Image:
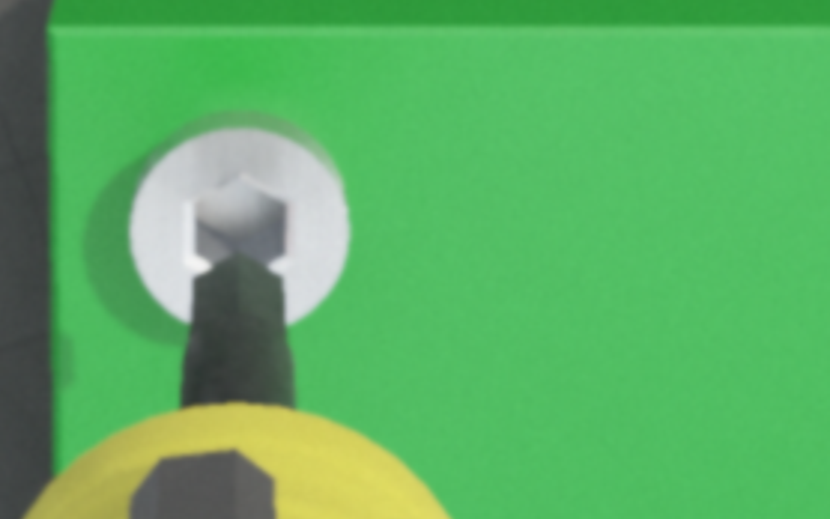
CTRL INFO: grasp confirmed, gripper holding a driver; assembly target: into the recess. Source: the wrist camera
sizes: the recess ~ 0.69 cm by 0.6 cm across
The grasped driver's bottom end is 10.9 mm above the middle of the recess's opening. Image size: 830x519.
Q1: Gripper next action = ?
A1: It's lined up and straight, so guide it straight in.
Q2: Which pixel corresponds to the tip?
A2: (238, 299)
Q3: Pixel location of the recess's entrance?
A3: (239, 232)
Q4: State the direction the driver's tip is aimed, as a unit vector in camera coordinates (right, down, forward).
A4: [0.00, -0.19, 0.98]
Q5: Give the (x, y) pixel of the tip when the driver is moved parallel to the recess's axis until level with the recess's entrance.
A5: (238, 234)
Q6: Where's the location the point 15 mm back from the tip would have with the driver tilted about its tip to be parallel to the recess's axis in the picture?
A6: (238, 404)
